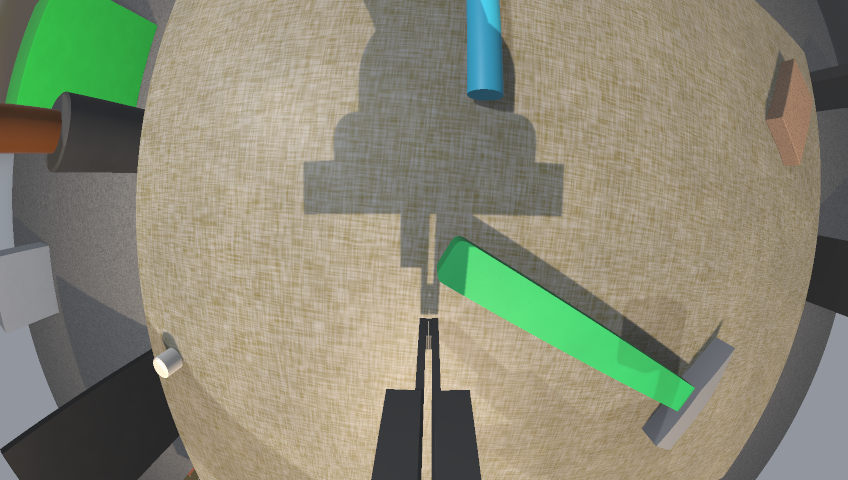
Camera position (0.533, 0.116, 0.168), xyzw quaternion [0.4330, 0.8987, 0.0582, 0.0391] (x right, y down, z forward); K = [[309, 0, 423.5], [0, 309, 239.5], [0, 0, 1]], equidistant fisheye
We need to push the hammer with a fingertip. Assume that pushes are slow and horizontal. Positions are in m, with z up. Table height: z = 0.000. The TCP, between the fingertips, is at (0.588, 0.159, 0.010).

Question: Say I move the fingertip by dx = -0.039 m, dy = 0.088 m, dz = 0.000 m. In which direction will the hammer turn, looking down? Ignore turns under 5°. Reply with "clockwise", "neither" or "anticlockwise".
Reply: neither

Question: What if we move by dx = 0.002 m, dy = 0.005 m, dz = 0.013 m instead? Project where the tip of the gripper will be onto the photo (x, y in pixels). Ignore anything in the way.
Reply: (434, 343)

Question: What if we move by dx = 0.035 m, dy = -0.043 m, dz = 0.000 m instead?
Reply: (330, 322)
